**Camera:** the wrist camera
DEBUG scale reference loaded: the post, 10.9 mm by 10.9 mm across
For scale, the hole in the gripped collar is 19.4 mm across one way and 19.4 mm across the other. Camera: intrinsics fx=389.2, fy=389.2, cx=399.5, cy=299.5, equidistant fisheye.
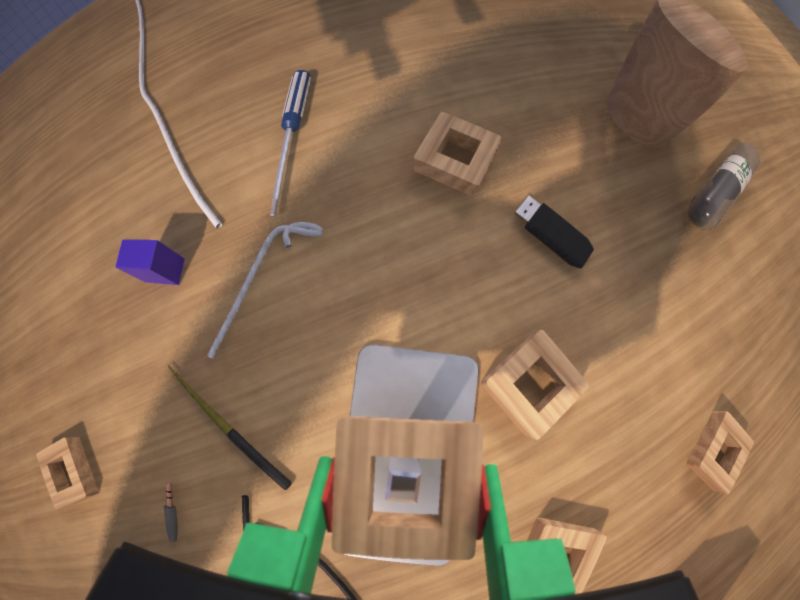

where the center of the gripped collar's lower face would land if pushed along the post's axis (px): (406, 472)
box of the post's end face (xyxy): [389, 475, 416, 500]
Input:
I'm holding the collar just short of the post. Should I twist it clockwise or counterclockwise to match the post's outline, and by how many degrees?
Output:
Clockwise, 4 degrees.
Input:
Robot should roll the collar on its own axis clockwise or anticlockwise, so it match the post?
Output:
clockwise
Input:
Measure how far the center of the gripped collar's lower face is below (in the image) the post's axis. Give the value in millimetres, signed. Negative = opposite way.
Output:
-5.3
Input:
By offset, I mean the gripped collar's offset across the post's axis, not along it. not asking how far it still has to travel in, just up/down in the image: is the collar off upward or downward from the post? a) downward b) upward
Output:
b
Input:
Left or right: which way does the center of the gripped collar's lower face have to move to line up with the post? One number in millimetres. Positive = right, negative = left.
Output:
-1.1
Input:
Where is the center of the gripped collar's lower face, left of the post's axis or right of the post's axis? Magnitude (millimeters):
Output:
right, 1.1 mm
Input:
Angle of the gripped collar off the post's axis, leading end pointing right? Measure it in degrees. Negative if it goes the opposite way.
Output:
2
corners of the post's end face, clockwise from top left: (392, 475), (416, 477), (413, 500), (389, 497)
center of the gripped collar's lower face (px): (407, 482)
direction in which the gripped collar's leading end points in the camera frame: [0.03, 0.25, 0.97]
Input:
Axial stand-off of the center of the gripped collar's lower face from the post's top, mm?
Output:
Can't tell exactly from nearly end-on: probably 12 to 27 mm. A look from the side would help.
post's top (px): (403, 487)
